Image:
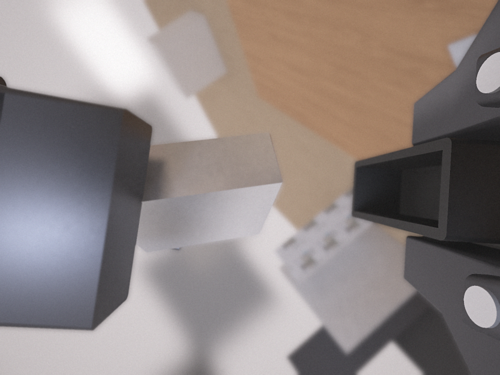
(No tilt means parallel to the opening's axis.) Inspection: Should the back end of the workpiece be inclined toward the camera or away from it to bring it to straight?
The back end should be inclined 8° away from the camera.
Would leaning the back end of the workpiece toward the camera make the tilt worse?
Yes
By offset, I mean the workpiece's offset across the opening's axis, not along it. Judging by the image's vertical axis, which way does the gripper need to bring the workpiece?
Up
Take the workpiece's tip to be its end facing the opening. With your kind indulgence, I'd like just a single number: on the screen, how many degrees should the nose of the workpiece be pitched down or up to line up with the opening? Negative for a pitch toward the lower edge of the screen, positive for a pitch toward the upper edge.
-11°
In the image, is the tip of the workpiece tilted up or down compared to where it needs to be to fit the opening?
up
